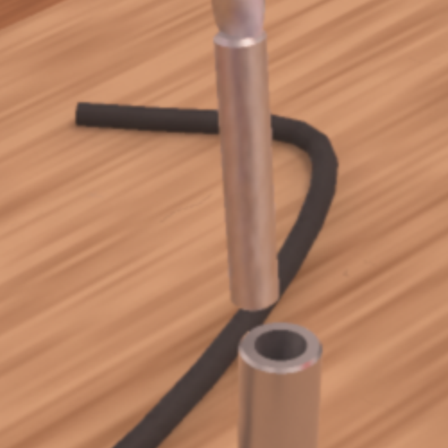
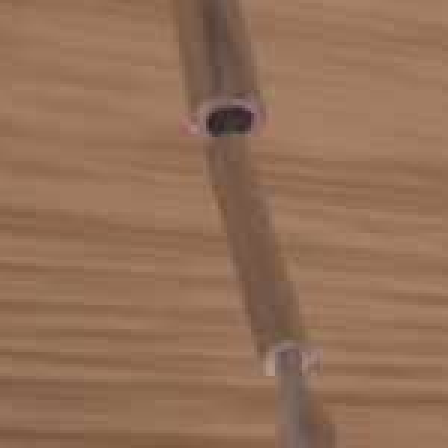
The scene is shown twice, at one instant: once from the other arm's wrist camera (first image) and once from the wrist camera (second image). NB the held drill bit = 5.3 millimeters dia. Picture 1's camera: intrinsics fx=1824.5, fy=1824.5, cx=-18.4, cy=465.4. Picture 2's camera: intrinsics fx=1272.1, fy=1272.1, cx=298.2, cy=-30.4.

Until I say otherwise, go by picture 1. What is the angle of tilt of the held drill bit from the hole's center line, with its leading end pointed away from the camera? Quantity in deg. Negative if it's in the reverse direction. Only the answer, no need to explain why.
-5
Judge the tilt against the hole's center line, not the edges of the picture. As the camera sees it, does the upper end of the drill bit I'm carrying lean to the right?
No
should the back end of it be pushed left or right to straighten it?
right
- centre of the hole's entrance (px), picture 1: (280, 345)
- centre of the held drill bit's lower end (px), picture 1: (254, 300)
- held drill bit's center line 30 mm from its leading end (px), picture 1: (240, 43)
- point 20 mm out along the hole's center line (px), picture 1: (285, 191)
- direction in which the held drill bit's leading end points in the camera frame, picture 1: [0.13, 0.81, 0.57]
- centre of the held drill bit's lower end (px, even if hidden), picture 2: (225, 147)
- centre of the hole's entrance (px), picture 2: (229, 122)
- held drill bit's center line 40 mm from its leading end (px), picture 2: (309, 441)
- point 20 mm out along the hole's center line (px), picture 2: (256, 255)
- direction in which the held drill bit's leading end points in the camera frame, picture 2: [-0.24, -0.57, 0.79]
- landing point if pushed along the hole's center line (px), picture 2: (218, 108)
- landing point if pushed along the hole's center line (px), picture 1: (254, 345)
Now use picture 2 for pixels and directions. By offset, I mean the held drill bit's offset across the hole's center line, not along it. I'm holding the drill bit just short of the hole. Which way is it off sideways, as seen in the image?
Left.
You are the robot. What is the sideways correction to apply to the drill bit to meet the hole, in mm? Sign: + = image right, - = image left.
+1.0 mm
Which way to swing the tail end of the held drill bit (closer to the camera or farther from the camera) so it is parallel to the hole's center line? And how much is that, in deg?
farther, 5 degrees
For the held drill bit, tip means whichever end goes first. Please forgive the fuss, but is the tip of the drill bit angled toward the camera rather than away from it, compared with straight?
No
